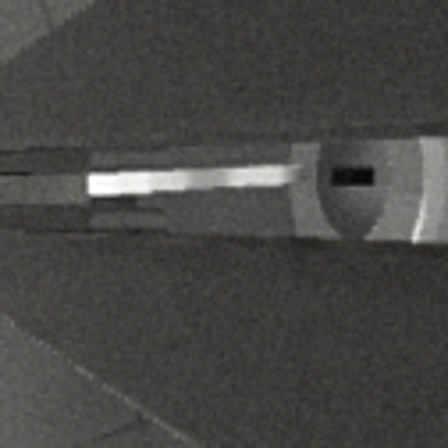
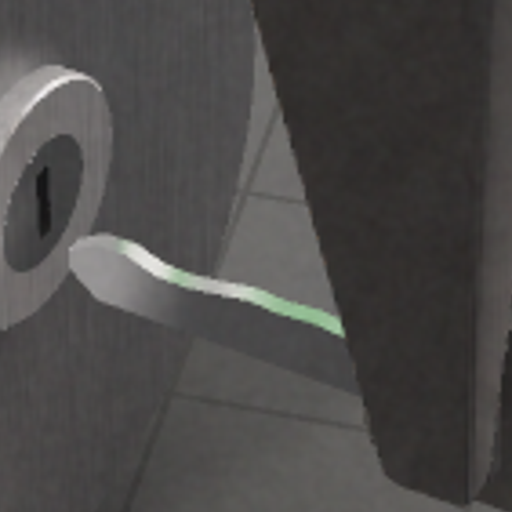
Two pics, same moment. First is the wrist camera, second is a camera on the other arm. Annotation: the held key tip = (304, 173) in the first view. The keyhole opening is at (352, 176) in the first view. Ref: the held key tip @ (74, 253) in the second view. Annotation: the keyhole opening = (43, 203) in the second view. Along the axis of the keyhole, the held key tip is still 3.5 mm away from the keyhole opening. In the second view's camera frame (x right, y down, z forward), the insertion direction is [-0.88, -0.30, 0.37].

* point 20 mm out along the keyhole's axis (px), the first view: (208, 175)
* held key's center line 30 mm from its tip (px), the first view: (75, 185)
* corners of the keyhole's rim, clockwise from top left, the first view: (330, 167), (375, 166), (375, 185), (330, 185)
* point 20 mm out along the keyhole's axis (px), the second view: (224, 273)
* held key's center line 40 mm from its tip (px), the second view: (456, 393)
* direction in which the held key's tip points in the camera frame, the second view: [-0.90, -0.29, 0.33]
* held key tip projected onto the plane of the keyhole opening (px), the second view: (43, 241)
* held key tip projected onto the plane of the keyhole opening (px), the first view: (328, 173)
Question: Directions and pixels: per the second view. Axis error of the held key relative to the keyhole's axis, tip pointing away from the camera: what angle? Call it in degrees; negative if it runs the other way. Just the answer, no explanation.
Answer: -2
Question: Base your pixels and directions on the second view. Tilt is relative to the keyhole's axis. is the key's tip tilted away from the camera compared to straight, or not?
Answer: no
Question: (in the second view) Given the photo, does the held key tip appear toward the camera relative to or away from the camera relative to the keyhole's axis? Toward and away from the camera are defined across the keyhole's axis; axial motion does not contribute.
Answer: away
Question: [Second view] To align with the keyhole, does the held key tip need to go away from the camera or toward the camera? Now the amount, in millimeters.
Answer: toward, 3.2 mm
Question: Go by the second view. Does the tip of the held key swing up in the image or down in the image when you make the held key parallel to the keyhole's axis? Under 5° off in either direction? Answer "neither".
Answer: neither
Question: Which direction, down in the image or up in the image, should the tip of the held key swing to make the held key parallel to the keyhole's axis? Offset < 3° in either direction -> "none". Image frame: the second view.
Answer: none
